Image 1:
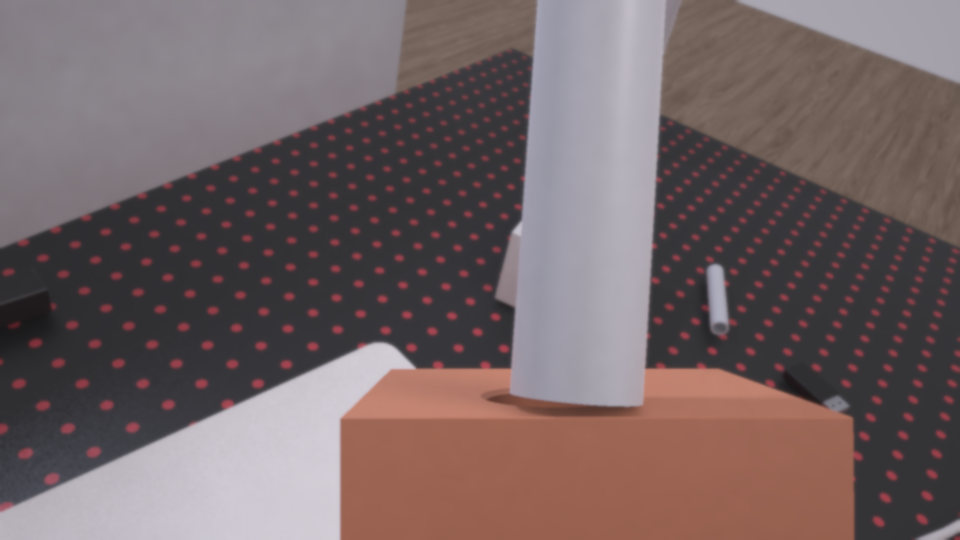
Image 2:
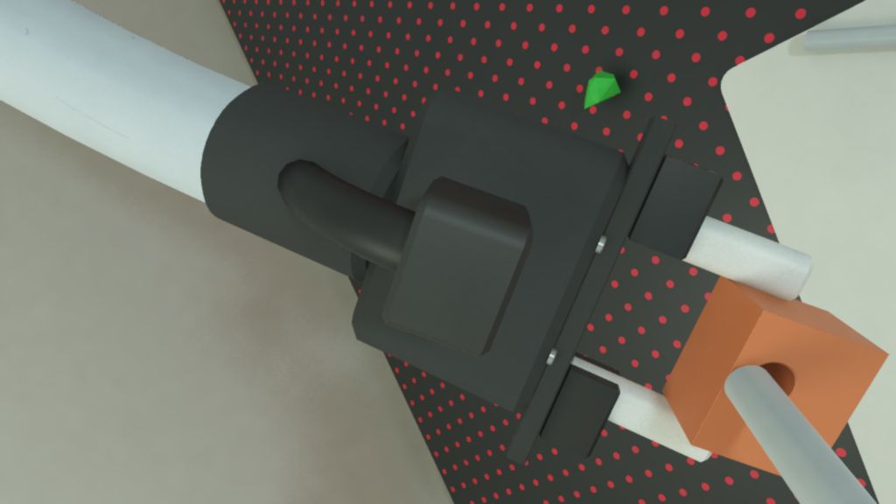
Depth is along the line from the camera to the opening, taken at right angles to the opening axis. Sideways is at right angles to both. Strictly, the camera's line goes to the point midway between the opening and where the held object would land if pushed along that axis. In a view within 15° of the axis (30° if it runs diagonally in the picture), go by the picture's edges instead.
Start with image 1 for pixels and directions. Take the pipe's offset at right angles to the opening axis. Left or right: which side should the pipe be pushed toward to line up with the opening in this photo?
left
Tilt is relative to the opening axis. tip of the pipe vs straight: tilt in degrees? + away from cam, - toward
-4°
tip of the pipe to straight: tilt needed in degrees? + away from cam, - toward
+4°
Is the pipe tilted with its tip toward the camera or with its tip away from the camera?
It's tilted 4° with its tip toward the camera.
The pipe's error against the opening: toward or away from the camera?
Toward
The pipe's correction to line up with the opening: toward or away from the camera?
Away
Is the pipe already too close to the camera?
Yes
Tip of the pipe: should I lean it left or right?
Right.
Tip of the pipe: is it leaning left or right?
Left.
